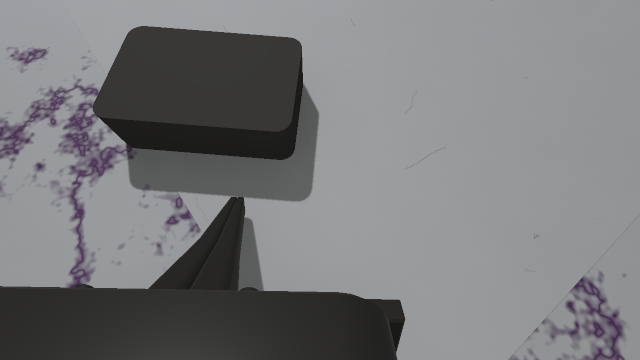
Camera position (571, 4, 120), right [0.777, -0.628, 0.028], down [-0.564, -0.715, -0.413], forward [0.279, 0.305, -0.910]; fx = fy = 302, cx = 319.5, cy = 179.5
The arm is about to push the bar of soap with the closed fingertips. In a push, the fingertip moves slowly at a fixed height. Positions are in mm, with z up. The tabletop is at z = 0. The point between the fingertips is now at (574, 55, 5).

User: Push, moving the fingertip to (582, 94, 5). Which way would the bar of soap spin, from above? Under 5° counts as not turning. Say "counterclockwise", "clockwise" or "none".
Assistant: clockwise
